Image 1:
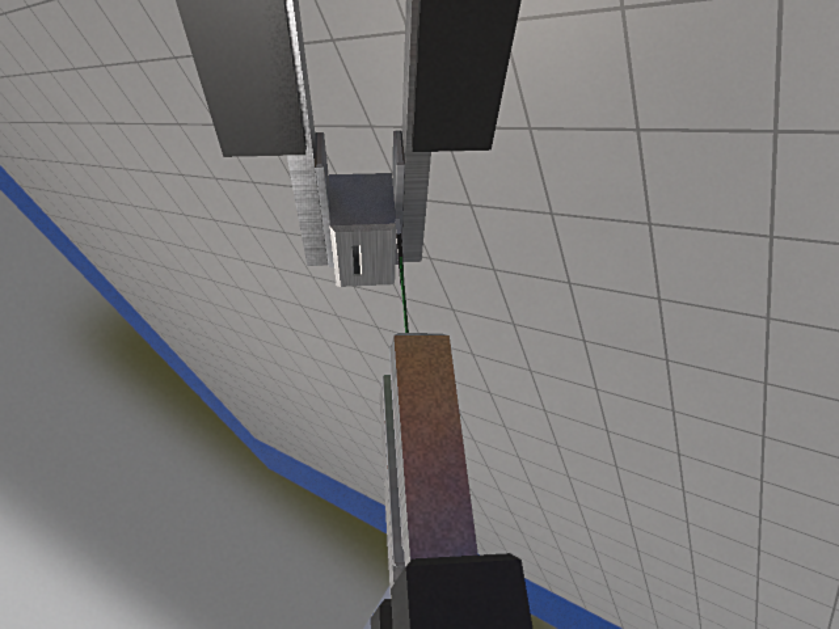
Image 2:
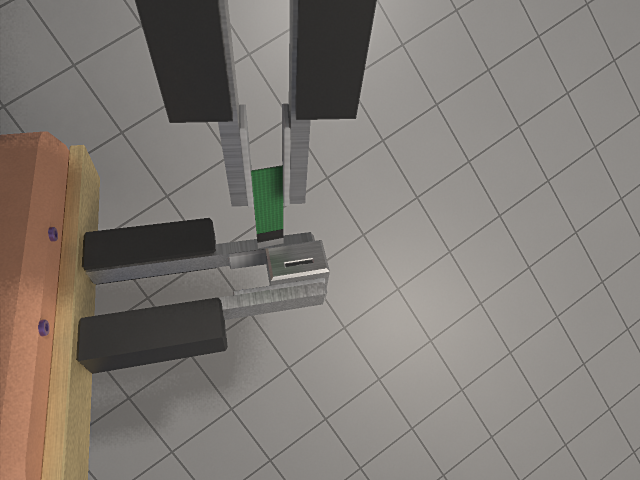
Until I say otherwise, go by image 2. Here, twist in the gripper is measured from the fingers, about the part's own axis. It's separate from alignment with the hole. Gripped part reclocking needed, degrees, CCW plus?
-10°
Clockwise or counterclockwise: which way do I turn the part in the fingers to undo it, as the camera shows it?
clockwise
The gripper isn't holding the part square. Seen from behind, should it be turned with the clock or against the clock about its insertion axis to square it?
It should be turned with the clock.
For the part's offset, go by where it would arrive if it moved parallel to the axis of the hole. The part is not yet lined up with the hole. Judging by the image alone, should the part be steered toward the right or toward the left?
Toward the right
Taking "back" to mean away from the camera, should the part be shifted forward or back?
forward
